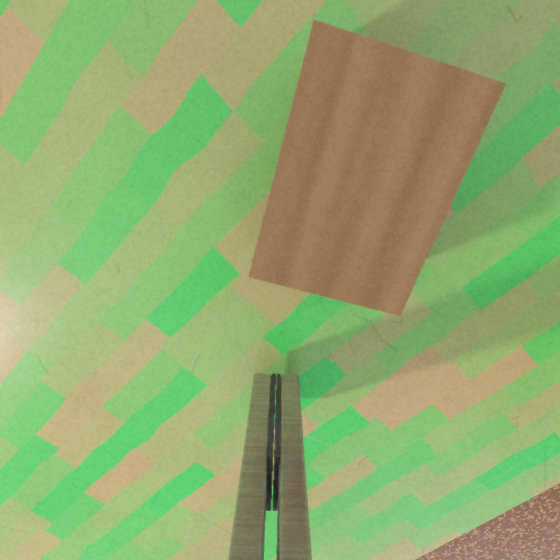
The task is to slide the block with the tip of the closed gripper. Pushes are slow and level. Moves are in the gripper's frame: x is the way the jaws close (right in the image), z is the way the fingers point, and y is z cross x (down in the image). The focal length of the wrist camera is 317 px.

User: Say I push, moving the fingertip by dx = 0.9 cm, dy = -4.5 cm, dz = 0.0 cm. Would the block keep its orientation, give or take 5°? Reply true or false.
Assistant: true
